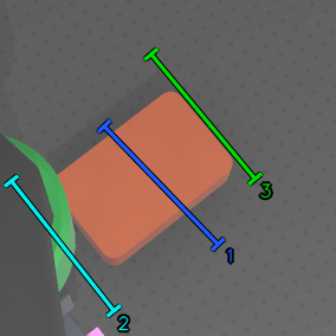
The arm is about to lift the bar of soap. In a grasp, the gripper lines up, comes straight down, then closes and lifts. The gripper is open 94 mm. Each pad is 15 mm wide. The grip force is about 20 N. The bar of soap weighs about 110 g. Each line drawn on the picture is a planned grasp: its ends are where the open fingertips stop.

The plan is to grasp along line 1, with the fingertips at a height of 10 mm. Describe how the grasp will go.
It's held firmly, and lifts cleanly.
